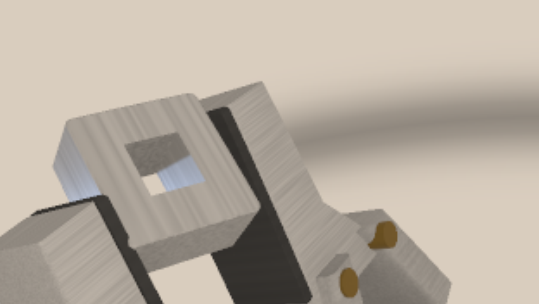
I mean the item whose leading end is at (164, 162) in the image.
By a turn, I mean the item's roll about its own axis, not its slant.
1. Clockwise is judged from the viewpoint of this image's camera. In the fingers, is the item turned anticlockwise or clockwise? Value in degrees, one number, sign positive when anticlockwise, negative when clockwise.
-22
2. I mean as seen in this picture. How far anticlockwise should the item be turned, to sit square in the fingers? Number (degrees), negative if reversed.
+22
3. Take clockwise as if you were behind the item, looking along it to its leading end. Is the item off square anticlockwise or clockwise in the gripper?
Anticlockwise
